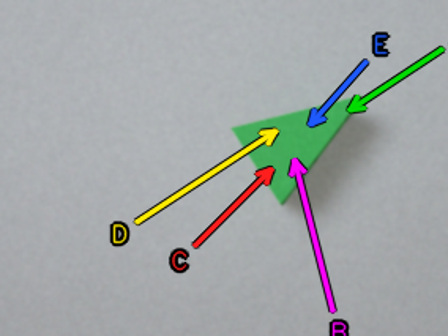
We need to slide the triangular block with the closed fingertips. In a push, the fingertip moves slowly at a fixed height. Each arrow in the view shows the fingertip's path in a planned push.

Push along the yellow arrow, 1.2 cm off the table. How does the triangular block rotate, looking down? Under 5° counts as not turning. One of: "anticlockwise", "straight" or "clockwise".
clockwise
